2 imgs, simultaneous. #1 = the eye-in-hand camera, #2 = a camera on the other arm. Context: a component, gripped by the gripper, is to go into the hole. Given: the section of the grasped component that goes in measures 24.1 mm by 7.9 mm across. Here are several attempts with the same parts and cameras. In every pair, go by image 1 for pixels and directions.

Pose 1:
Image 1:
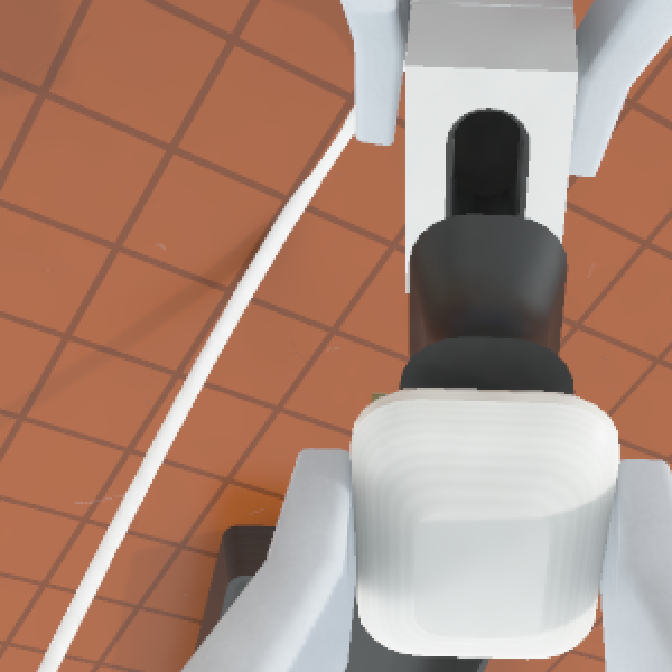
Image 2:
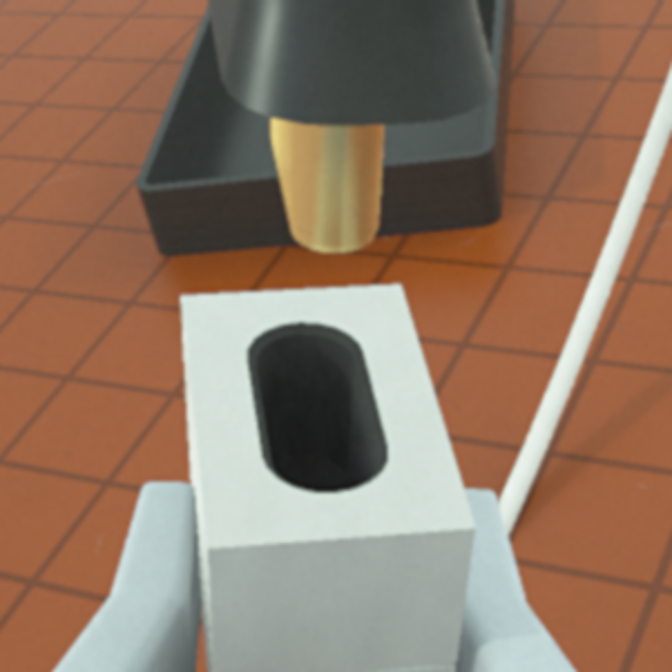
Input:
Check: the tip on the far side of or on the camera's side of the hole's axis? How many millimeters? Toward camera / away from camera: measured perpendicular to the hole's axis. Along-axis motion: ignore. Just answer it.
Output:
0.6 mm to the camera's side

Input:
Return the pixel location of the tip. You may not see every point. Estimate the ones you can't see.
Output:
(484, 285)

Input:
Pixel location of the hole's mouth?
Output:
(486, 190)

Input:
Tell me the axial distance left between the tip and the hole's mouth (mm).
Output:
26.2

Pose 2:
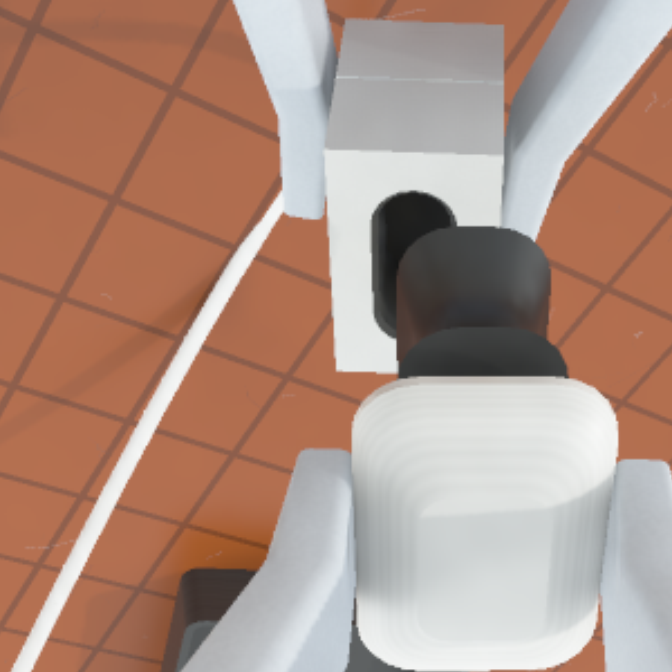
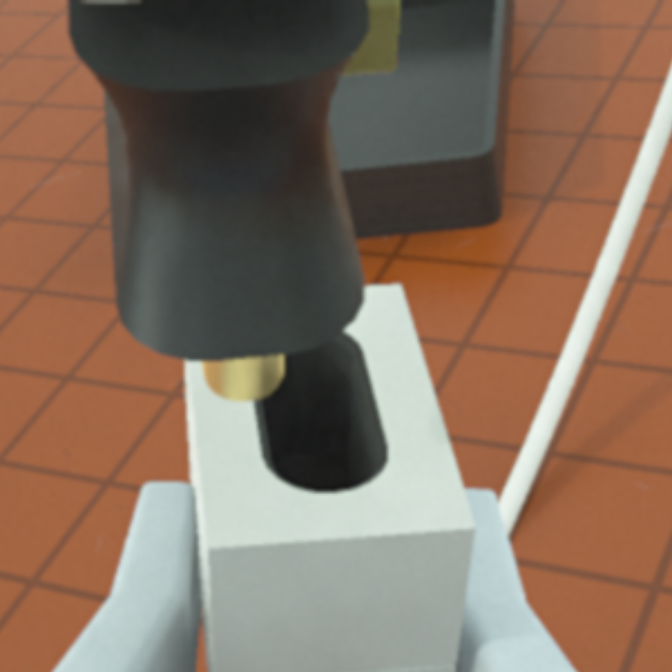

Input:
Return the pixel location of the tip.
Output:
(465, 317)

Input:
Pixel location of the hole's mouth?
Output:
(414, 271)

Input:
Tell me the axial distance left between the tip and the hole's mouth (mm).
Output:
10.9

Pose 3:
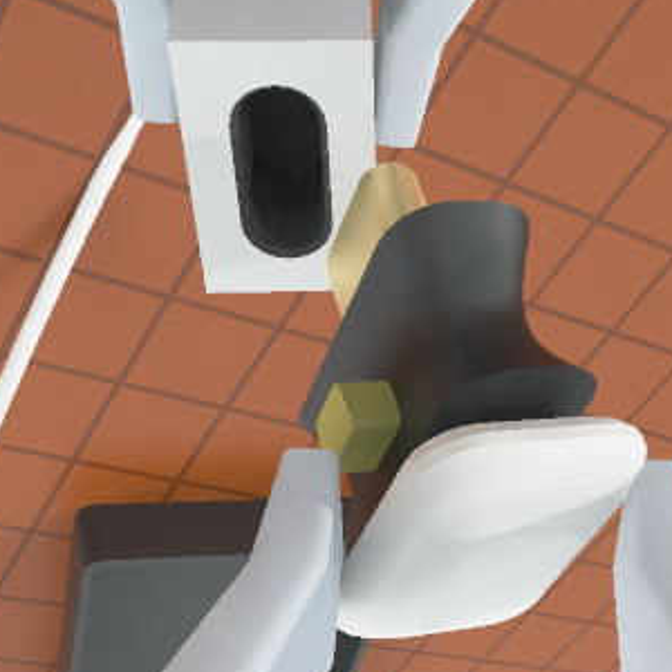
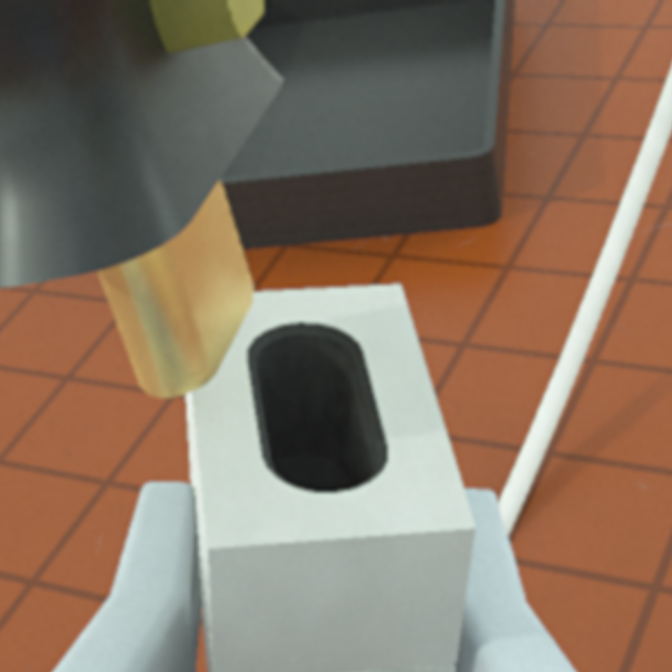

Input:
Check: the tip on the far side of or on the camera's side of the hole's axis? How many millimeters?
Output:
1.6 mm to the far side

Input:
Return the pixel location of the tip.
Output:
(367, 220)

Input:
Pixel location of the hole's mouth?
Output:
(282, 177)

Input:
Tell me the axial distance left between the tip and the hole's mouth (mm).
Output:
7.0

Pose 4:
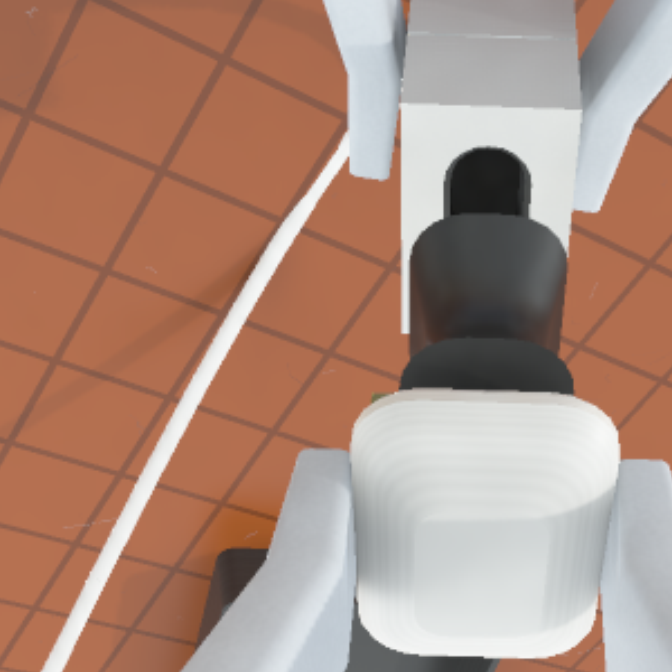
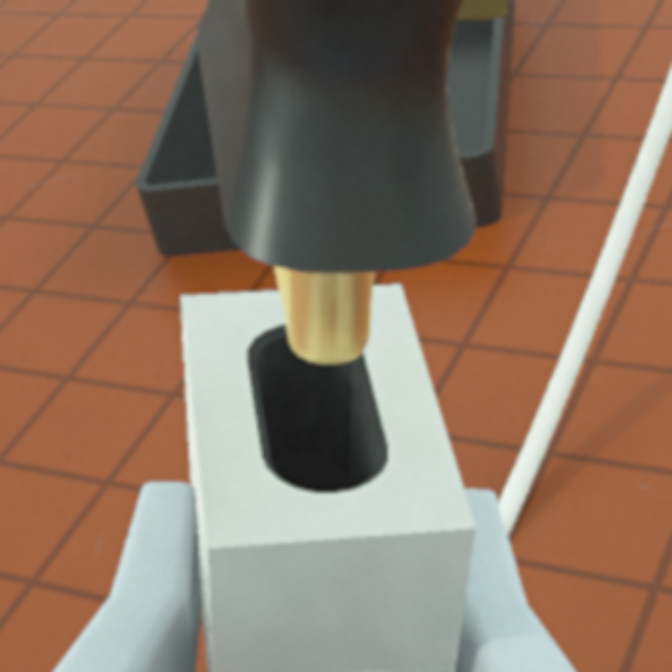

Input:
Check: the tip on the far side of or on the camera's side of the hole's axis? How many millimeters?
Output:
0.0 mm

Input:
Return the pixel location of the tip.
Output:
(484, 283)

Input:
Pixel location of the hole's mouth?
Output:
(485, 229)

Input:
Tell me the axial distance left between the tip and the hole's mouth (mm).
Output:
13.6
